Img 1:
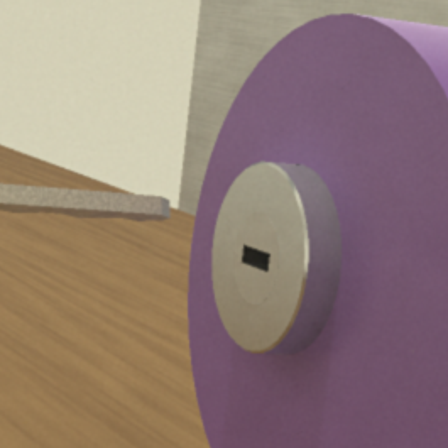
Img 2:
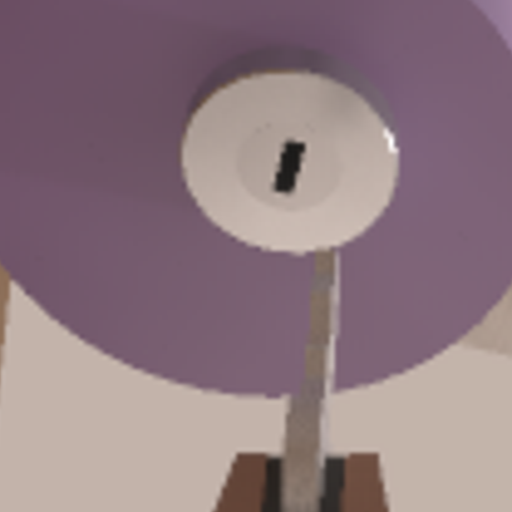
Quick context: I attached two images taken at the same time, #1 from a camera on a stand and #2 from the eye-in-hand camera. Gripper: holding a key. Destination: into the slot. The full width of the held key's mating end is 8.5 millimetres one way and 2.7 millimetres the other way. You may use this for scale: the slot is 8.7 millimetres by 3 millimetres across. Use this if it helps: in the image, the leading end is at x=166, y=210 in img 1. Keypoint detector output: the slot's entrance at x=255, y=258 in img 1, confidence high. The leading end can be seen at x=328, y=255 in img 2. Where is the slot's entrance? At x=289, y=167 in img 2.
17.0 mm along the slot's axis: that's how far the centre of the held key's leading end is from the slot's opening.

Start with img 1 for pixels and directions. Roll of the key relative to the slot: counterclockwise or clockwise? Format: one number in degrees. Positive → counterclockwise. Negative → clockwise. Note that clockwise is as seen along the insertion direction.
16
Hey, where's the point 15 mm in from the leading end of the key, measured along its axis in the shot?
x=75, y=203
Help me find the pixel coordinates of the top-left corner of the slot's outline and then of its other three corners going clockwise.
x=243, y=244, x=270, y=253, x=268, y=272, x=241, y=262
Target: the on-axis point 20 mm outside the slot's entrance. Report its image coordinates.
x=142, y=253
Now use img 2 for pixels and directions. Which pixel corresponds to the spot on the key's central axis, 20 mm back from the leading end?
x=319, y=356
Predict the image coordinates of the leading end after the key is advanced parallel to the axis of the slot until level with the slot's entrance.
x=335, y=181
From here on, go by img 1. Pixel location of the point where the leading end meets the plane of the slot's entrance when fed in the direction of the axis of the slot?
x=262, y=216
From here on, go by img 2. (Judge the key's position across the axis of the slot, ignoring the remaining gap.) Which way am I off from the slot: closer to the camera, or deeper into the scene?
Deeper into the scene.
